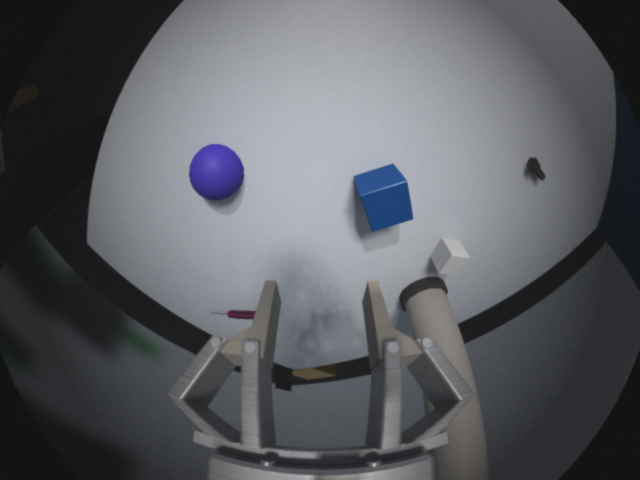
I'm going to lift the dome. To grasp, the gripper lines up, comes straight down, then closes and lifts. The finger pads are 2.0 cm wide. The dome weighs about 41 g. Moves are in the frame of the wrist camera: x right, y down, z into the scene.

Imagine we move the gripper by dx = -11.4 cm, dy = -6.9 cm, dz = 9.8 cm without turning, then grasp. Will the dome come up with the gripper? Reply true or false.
false
